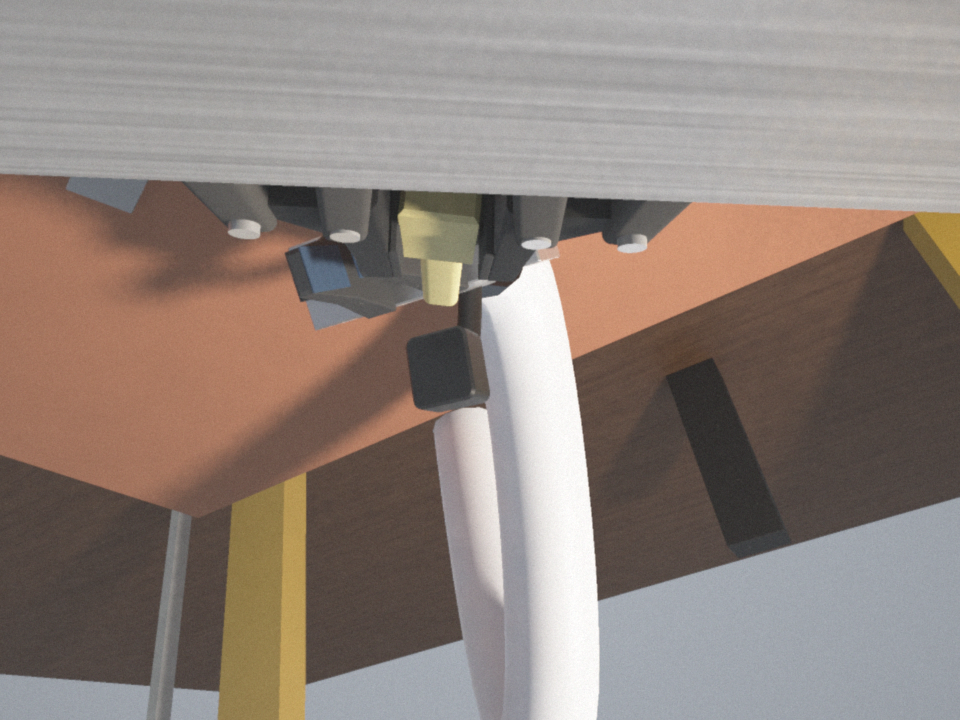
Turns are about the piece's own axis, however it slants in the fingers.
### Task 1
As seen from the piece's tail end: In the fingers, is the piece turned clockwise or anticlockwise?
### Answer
Clockwise

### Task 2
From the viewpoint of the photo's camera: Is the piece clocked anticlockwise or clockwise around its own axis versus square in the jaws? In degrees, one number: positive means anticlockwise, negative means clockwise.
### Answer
-5

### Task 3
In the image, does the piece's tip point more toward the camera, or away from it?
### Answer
Away

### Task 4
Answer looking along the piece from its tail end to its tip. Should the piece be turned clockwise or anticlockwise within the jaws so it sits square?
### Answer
Anticlockwise
